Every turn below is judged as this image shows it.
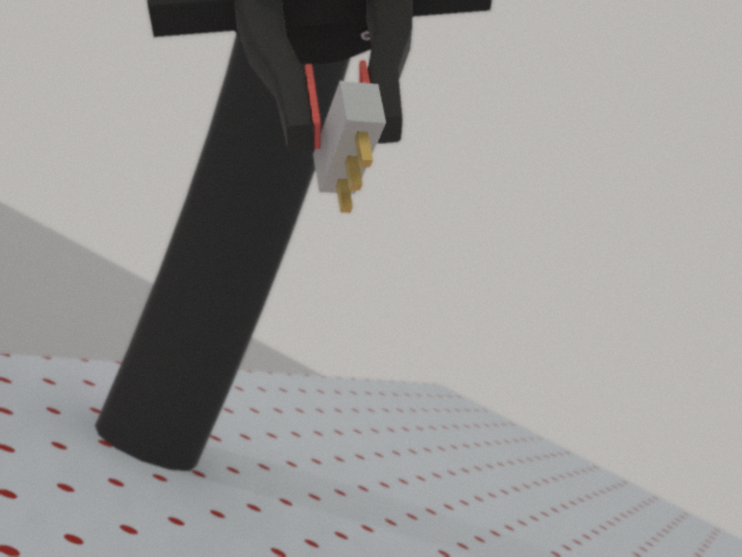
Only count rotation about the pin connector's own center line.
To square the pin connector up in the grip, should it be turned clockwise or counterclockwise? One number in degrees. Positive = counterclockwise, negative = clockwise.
15
